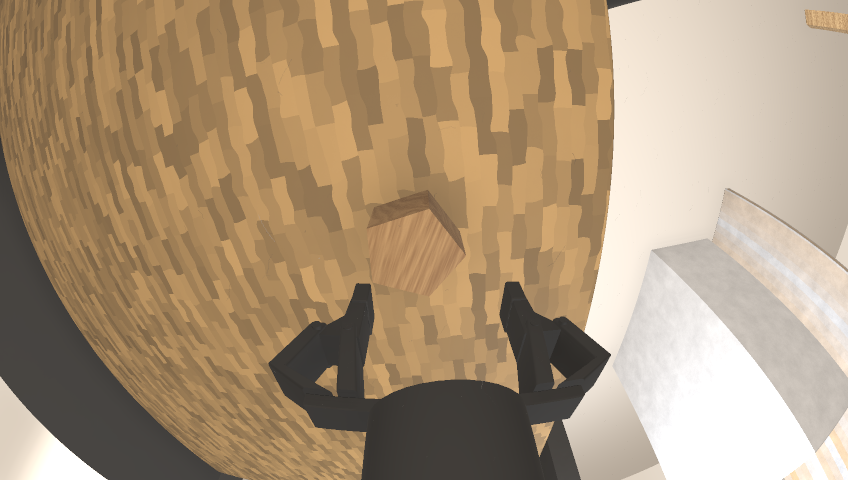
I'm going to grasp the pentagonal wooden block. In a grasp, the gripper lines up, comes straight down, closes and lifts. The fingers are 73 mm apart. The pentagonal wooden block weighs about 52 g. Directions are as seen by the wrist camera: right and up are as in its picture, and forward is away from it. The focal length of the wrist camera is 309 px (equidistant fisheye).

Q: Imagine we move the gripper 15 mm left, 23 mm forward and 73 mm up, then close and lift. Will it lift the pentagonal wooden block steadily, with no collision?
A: No.

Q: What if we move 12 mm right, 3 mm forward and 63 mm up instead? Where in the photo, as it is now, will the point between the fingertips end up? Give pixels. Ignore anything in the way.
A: (459, 187)

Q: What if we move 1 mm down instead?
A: (438, 301)
